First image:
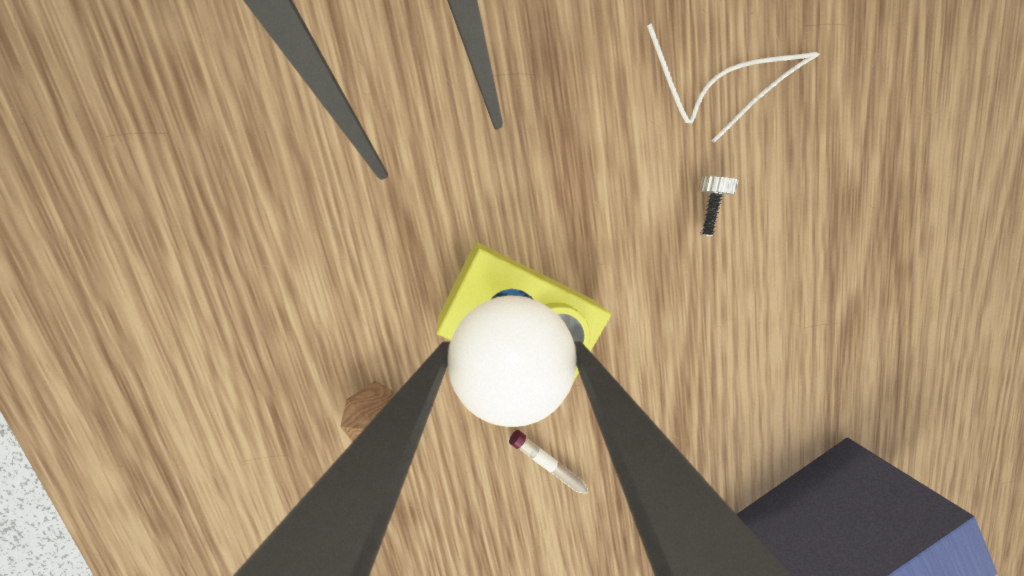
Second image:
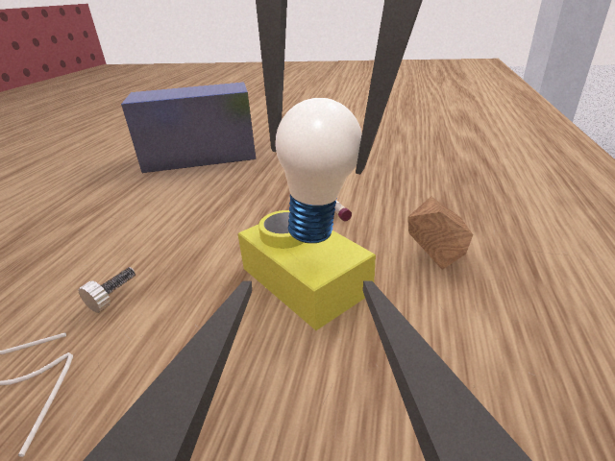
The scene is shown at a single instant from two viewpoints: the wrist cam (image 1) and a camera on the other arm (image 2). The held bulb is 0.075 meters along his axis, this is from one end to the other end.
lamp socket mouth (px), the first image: (558, 338)
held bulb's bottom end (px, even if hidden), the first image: (512, 314)
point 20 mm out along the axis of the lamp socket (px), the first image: (570, 354)
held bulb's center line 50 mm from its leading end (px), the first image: (512, 355)
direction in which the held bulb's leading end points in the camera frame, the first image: [0.00, -0.22, 0.98]
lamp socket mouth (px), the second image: (284, 222)
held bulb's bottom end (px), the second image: (309, 230)
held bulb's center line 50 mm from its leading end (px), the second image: (318, 150)
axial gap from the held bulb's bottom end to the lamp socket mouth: 9 mm
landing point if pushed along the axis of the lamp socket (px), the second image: (310, 243)
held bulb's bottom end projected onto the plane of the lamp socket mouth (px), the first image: (509, 309)
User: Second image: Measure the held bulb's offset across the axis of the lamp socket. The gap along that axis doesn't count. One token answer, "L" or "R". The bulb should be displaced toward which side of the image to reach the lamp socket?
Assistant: L
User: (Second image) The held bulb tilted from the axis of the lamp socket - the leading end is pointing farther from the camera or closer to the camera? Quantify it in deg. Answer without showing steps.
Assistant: farther, 5°
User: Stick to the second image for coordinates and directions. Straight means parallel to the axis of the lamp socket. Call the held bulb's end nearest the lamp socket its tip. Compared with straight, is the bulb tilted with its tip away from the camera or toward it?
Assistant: It's tilted with its tip away from the camera.
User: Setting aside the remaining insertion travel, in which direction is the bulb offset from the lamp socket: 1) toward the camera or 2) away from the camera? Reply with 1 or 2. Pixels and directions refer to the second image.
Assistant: 1
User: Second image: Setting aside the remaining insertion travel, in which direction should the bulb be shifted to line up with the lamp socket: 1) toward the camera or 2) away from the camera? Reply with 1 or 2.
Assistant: 2
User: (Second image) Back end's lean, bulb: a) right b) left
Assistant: a
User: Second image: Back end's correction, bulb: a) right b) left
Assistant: b
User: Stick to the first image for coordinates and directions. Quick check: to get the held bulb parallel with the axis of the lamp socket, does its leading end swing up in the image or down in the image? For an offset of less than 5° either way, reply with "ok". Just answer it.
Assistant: ok
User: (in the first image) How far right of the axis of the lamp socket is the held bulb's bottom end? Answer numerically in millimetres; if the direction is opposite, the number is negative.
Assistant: -25
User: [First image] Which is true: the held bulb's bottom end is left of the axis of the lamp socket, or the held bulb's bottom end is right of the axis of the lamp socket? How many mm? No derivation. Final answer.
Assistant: left, 25 mm
